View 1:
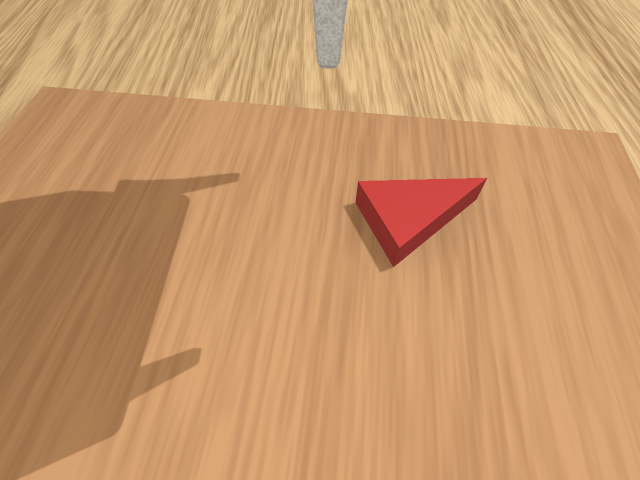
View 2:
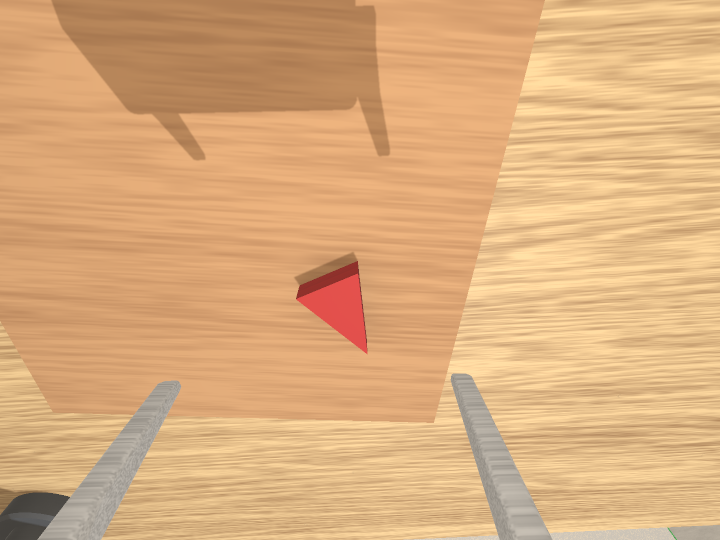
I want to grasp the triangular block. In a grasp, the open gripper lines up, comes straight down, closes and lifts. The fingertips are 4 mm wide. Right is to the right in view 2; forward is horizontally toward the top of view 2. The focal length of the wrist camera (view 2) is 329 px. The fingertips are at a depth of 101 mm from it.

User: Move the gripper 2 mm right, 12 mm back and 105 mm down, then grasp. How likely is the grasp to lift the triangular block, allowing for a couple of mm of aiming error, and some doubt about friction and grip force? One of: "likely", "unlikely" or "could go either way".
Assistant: unlikely

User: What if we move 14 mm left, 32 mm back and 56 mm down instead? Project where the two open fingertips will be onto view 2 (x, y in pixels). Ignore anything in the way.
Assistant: (221, 341) and (386, 337)

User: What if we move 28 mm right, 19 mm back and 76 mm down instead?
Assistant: (307, 297) and (461, 293)

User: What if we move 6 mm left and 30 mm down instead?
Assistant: (201, 324) and (416, 318)

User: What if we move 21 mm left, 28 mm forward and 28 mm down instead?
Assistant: (132, 260) and (377, 255)

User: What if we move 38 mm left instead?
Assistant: (55, 386) and (327, 379)

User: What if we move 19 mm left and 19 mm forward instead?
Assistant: (94, 337) and (393, 330)

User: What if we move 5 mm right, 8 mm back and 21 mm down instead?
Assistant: (225, 354) and (446, 348)

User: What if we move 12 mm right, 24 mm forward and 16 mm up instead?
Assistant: (175, 366) and (536, 356)
